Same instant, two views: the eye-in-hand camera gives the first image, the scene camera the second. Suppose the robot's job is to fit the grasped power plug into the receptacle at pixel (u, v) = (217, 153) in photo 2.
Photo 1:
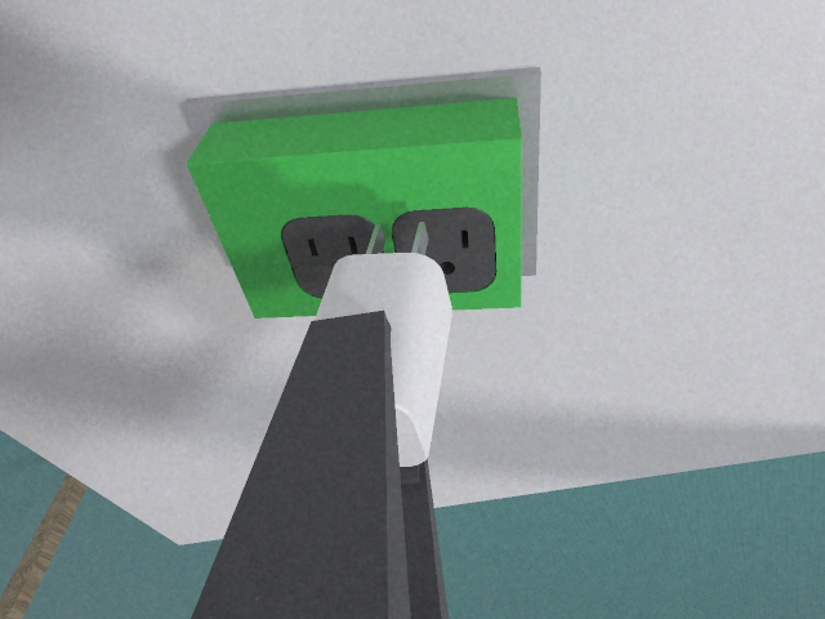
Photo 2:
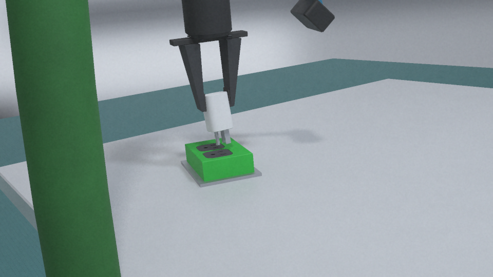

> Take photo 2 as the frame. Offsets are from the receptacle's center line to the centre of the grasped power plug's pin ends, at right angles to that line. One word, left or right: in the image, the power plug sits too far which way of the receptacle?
right
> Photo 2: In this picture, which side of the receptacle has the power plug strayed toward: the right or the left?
It has strayed toward the right.
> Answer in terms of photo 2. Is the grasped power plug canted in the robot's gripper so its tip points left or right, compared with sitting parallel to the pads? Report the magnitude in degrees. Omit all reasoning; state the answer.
2° right
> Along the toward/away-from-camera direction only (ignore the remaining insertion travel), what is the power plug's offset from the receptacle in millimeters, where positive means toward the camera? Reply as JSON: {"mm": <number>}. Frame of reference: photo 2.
{"mm": -12.4}
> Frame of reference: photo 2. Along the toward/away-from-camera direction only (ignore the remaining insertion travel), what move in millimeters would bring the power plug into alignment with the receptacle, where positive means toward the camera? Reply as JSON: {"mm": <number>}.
{"mm": 12.4}
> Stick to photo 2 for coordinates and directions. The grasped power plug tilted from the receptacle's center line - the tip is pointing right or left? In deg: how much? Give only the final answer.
5° right
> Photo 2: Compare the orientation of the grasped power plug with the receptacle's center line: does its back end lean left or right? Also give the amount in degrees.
5° left
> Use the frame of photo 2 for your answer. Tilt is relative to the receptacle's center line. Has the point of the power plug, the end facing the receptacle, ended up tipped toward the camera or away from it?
Toward the camera
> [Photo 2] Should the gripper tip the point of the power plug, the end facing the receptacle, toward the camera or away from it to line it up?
Away from it
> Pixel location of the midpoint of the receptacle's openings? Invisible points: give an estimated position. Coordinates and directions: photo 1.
(445, 253)
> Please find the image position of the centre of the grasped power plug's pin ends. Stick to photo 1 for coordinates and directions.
(406, 244)
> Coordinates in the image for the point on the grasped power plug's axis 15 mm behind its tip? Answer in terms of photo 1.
(396, 281)
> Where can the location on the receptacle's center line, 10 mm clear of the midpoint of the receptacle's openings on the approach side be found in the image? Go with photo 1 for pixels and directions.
(444, 275)
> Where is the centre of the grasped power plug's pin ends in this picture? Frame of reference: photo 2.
(222, 144)
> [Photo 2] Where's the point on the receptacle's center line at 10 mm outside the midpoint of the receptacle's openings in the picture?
(216, 145)
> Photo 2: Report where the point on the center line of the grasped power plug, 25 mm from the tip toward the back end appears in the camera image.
(219, 124)
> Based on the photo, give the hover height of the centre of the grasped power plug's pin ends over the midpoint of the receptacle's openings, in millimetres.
7.6
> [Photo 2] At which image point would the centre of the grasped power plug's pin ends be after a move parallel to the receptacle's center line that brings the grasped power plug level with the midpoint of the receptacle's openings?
(223, 150)
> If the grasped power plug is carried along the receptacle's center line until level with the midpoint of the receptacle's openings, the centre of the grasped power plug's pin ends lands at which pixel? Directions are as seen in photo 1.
(408, 228)
